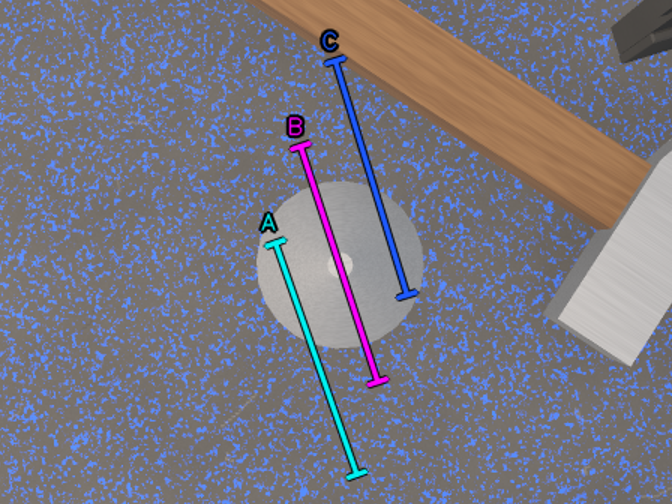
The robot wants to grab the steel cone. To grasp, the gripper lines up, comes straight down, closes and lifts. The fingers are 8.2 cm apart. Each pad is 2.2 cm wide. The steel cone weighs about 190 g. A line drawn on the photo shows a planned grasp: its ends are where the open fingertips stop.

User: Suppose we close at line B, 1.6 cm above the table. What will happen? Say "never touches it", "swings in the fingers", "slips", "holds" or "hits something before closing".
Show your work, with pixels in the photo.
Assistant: Open fingertips: [300, 146] and [377, 381]
Way in: clear.
The fingers overlap it by 0.9 cm from their tips.
They meet a corner or a slope.
That's too steep for friction to hold.
Answer: slips
